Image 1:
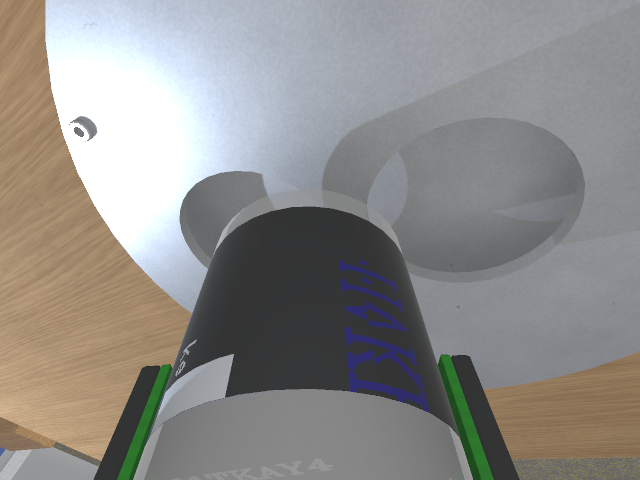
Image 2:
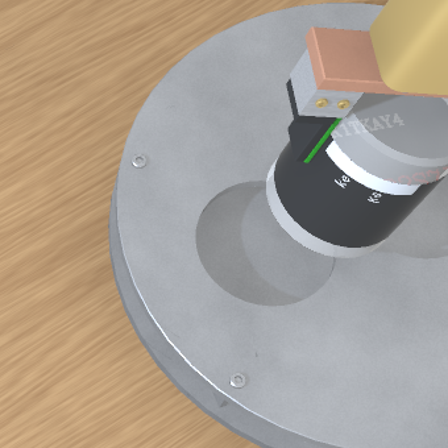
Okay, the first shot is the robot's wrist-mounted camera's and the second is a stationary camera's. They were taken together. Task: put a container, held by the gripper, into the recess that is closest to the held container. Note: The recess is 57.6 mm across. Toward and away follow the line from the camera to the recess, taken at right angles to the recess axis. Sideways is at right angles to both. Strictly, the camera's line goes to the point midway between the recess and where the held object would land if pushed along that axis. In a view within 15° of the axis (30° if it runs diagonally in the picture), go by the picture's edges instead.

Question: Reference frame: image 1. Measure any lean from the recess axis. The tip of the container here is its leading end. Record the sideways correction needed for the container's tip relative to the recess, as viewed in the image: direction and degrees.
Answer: Right, 9°

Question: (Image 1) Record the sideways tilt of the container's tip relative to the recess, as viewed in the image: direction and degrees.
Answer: Left, 9°

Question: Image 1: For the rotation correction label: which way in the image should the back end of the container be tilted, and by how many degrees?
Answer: Left, 9°

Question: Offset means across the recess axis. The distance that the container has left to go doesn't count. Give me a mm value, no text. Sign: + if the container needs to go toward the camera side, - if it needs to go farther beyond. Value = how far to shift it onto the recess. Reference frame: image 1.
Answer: -15.0

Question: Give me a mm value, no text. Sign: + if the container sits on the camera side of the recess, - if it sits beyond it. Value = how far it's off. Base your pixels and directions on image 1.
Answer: 15.0

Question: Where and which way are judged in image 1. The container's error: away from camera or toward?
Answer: Toward the camera.

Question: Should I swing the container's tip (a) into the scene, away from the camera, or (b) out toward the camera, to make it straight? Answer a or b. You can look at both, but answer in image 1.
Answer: b

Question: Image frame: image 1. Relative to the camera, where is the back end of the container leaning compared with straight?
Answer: Toward the camera

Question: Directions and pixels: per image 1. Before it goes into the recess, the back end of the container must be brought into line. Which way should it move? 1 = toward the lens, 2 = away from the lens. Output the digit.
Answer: 2

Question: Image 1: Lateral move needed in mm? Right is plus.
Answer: -17.4 mm
